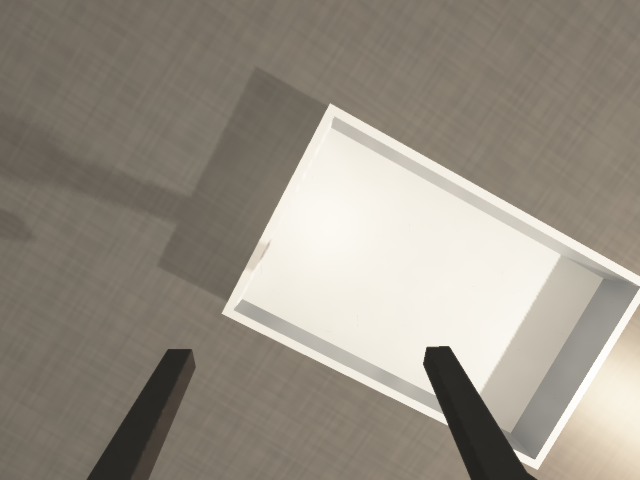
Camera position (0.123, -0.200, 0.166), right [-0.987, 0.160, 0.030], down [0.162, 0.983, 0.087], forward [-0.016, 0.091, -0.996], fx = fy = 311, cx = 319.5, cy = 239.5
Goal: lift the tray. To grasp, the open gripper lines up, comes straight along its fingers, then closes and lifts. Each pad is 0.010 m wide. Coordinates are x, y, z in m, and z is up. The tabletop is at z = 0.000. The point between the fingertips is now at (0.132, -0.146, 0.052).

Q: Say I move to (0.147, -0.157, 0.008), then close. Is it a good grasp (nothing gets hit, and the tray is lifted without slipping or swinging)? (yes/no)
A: yes

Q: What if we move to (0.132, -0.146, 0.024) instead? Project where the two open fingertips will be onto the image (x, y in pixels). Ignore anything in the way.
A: (216, 330) and (403, 329)

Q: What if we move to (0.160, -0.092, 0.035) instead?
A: (167, 465) and (364, 461)

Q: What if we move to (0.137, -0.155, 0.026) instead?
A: (199, 316) and (390, 314)
